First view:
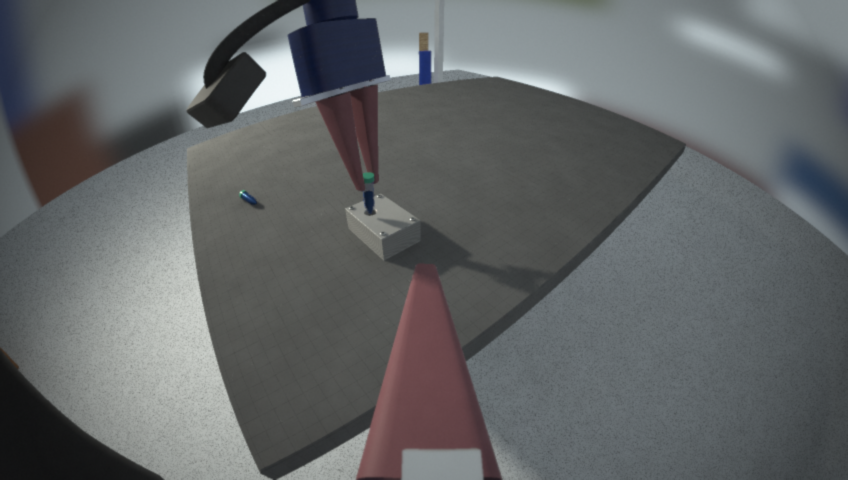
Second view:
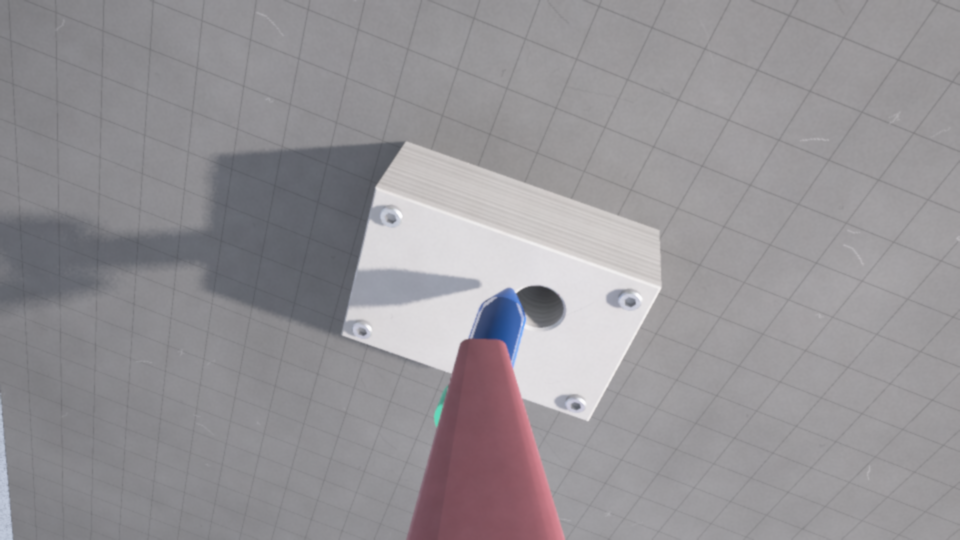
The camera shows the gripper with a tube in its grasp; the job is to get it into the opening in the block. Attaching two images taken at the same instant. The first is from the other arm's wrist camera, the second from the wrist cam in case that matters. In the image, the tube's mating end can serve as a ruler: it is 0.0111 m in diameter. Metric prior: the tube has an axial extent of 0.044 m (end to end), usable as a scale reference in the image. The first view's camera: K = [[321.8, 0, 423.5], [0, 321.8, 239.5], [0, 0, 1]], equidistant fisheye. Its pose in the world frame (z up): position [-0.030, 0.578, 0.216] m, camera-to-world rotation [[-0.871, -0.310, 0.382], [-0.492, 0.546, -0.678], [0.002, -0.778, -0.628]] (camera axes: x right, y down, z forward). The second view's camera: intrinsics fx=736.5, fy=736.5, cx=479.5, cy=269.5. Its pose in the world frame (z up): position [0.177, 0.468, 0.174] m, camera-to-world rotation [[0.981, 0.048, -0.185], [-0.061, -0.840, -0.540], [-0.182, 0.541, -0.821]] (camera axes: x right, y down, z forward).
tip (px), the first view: [370, 213]
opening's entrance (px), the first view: [370, 211]
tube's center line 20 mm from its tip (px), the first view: [368, 197]
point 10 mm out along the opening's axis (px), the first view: [369, 204]
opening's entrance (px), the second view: [537, 308]
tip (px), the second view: [509, 292]
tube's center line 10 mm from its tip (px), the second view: [501, 316]
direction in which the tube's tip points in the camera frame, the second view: [0.21, -0.54, 0.82]
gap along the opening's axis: 4.4 mm
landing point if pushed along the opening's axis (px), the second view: [512, 282]
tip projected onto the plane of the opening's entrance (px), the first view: [370, 217]

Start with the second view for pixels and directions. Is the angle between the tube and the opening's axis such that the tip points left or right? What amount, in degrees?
1.5 deg right

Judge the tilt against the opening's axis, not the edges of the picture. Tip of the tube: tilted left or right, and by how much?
Right by 1.5°

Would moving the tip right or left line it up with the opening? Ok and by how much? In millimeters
7.5 mm right

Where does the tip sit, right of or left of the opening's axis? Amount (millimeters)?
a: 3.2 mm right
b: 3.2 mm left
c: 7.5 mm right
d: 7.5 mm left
d

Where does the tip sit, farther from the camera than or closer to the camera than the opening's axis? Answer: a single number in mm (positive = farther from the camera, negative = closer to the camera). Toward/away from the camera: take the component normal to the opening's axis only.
-6.1

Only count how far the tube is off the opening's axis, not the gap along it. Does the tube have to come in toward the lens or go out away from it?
out

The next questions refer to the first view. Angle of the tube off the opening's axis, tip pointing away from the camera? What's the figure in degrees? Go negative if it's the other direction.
1.2
